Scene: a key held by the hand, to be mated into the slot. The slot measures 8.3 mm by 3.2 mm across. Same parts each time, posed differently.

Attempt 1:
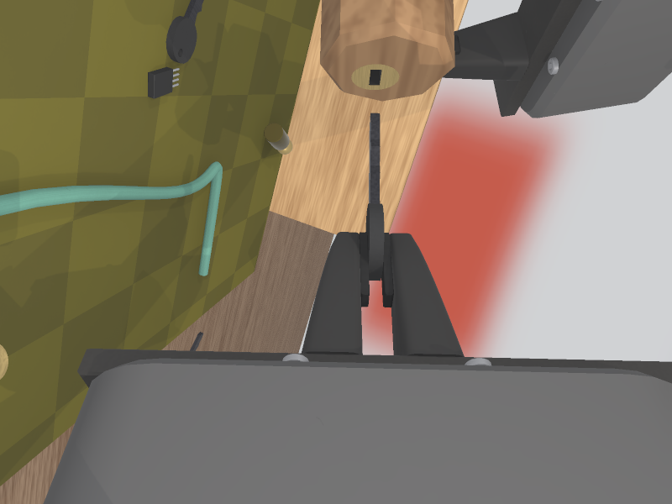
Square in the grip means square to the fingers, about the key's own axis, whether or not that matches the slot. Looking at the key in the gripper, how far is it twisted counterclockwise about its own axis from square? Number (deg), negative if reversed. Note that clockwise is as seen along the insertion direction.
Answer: 0
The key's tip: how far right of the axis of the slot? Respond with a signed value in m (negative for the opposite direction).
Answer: 0.0000
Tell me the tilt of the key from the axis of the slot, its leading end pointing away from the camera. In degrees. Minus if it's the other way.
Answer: 0
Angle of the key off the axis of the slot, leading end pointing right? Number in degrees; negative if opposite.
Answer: 0
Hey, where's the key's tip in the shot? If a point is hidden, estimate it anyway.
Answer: [374, 115]

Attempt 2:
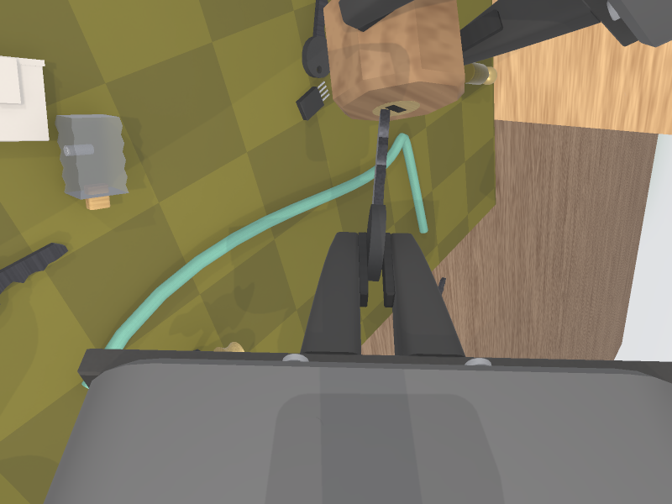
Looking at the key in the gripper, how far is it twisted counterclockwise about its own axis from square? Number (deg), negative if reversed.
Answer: 0
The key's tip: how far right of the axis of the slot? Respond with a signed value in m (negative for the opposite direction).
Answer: -0.0031
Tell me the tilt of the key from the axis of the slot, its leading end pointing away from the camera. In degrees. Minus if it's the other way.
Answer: 6
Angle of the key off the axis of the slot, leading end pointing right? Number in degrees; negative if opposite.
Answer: 10
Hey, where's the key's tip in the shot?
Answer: [385, 110]

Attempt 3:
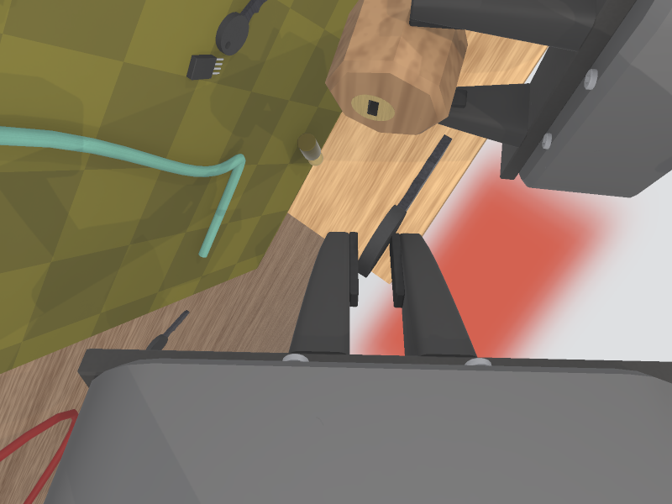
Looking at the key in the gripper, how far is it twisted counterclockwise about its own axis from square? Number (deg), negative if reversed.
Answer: -2
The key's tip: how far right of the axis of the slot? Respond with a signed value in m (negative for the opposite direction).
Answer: 0.0236
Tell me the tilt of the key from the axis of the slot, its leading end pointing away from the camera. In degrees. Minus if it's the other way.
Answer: 3
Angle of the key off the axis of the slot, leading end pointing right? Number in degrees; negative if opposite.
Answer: 16
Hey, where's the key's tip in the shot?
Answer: [447, 138]

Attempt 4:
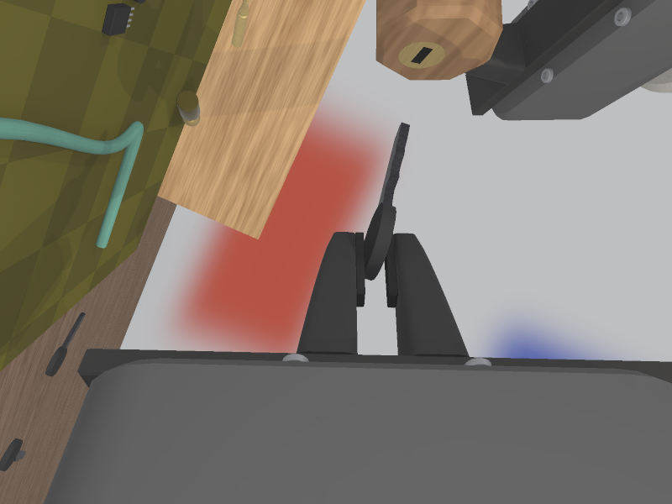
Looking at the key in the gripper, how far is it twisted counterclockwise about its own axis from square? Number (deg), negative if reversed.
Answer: -10
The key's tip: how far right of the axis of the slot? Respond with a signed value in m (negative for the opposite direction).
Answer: -0.0051
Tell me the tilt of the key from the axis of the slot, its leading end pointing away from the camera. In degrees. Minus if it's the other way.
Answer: 9
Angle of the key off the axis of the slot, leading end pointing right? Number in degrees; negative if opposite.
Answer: 12
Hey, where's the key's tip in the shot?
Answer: [404, 125]

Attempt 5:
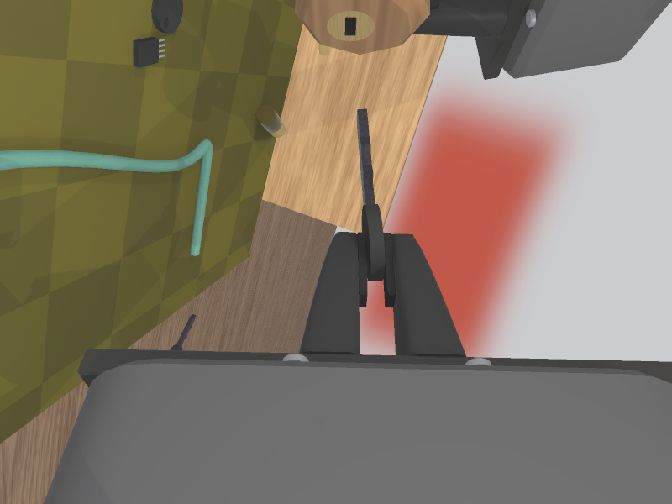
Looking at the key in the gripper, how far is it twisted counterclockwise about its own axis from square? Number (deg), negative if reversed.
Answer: -2
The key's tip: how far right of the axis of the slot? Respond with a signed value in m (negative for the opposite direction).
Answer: 0.0035
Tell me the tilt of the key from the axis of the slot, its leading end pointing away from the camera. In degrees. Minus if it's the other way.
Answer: -5
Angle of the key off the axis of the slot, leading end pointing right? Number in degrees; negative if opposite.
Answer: -5
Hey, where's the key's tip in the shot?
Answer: [361, 110]

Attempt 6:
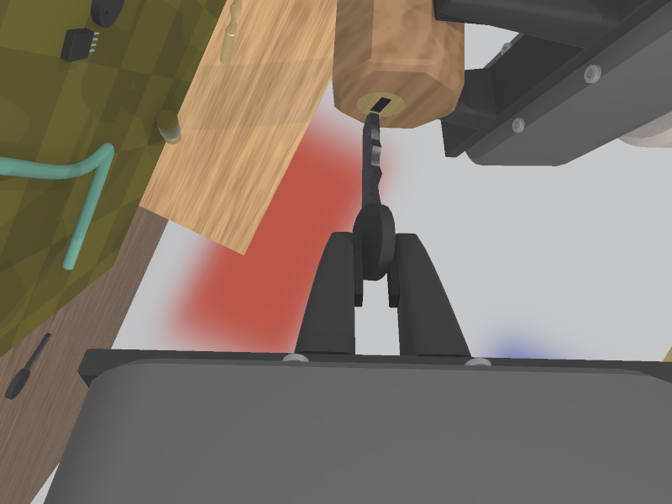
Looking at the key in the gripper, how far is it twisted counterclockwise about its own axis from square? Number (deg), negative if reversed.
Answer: -21
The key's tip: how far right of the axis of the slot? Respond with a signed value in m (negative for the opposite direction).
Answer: -0.0021
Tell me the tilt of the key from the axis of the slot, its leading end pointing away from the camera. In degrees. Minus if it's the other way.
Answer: -1
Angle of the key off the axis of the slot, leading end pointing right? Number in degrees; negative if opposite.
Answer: -2
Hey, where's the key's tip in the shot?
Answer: [372, 115]

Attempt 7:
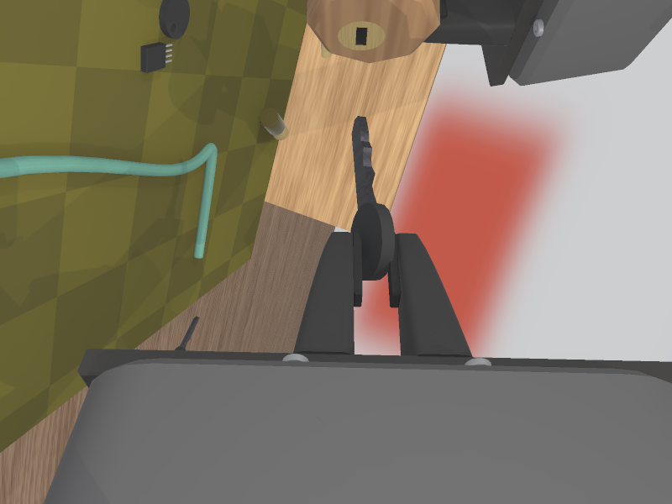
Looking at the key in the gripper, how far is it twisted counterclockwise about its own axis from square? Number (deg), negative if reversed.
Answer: -21
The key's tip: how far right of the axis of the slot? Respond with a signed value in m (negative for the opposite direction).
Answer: 0.0000
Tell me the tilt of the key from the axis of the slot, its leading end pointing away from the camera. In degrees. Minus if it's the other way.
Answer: 3
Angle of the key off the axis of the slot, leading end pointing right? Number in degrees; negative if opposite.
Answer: -5
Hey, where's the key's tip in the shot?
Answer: [360, 118]
